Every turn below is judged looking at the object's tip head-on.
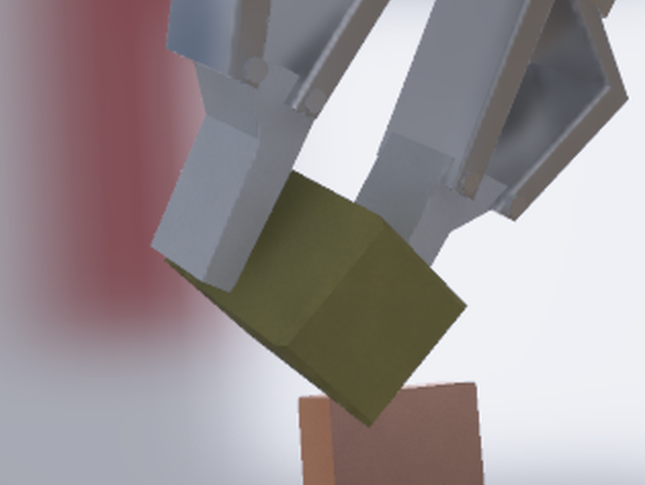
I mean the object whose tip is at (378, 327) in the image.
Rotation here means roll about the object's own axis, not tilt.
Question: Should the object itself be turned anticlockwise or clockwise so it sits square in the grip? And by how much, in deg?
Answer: Anticlockwise, 16 degrees
